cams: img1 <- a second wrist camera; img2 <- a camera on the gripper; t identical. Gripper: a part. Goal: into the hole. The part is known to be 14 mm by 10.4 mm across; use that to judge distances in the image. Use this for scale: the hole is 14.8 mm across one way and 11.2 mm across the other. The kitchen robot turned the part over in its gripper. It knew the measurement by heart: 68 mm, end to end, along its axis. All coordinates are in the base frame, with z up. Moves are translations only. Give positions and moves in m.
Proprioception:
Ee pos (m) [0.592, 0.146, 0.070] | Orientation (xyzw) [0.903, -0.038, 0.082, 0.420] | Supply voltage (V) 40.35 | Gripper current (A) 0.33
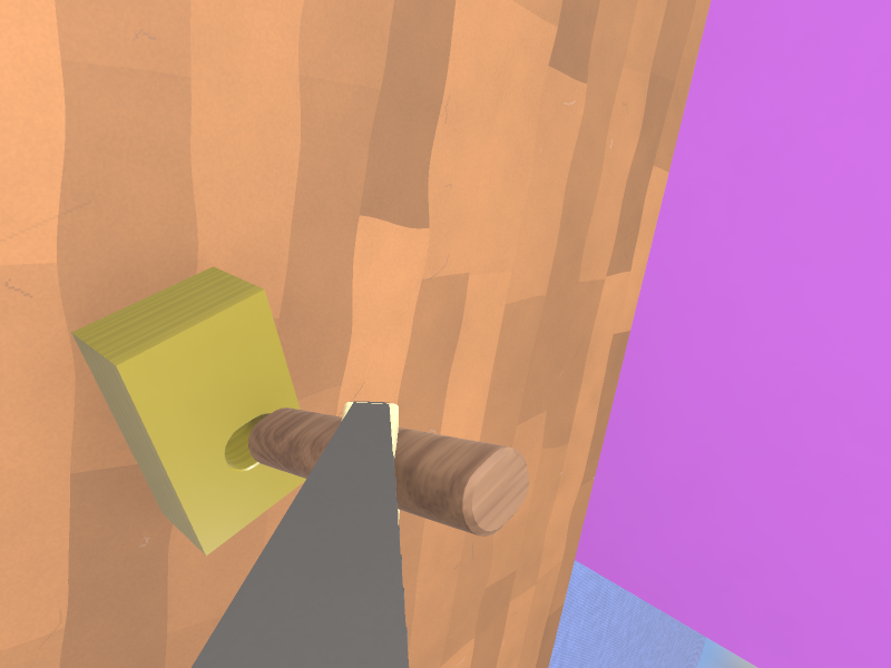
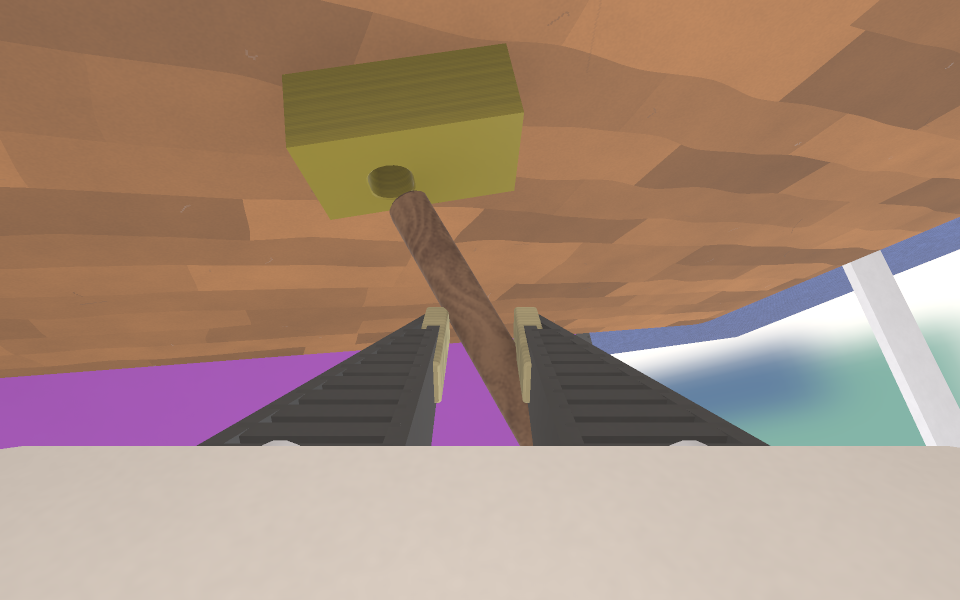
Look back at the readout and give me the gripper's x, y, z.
[0.592, 0.146, 0.070]
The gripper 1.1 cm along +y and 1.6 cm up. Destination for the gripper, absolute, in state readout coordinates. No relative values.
[0.592, 0.157, 0.086]
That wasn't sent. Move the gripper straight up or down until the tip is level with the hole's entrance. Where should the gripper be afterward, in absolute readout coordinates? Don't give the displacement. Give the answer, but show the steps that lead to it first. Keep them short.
Now at [0.592, 0.146, 0.070]
Move by [0.000, 0.000, -0.006]
x: 0.592 + 0.000 = 0.592
y: 0.146 + 0.000 = 0.146
z: 0.070 - 0.006 = 0.064
=> [0.592, 0.146, 0.064]
